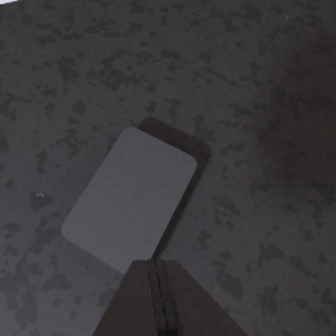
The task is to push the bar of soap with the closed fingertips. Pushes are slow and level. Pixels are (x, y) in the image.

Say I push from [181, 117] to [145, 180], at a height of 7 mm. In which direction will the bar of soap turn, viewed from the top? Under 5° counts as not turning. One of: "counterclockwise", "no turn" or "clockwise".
no turn
